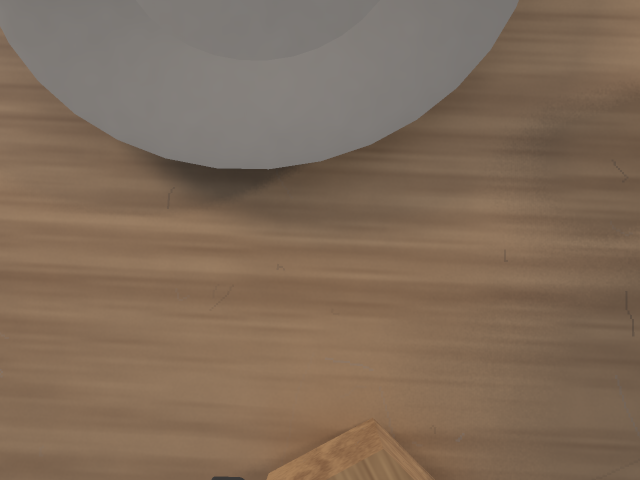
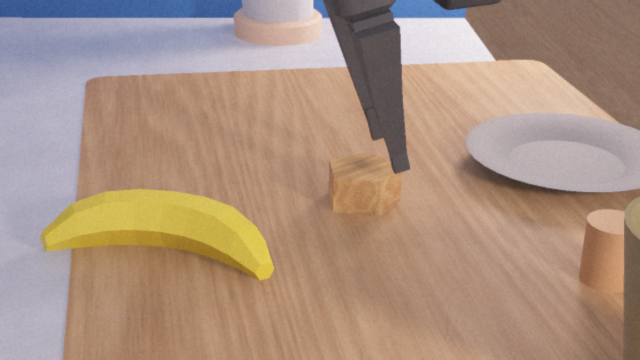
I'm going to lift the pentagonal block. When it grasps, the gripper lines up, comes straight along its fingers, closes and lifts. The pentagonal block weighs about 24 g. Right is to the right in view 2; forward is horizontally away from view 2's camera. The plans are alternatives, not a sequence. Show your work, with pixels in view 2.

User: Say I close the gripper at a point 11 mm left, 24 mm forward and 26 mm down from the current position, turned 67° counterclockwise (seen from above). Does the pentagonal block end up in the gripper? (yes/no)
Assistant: Open fingertips: (334, 171) and (404, 178)
Their height above the table: 7 mm
Way in: clear.
The fingers overlap it by 19 mm from their tips.
They meet a corner or a slope.
That's too steep for friction to hold.
Answer: no

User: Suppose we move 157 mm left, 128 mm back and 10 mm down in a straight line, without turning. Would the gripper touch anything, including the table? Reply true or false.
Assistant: Path of the gripper's tip: (390, 153) to (114, 257)
Height above the table: 34 mm to 23 mm
After 134 mm, a finger hits the banana at (207, 200).
Answer: true

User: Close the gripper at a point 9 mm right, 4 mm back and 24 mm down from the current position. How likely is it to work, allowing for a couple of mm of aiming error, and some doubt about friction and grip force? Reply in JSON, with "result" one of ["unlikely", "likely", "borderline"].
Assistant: Open fingertips: (393, 173) and (413, 204)
Their height above the table: 10 mm
Way in: clear.
The fingers overlap it by 16 mm from their tips.
They only catch its edge, so the first finger pushes it aside.
Answer: {"result": "unlikely"}

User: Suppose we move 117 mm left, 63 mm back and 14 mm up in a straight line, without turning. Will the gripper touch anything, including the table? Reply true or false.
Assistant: Path of the gripper's tip: (390, 153) to (200, 168)
Height above the table: 34 mm to 48 mm
Nothing is in the way.
Answer: false

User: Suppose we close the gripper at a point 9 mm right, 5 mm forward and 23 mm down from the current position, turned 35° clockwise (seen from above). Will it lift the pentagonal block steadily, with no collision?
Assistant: Open fingertips: (389, 196) and (413, 169)
Their height above the table: 10 mm
Way in: a finger hits the pentagonal block at (374, 177).
Answer: No
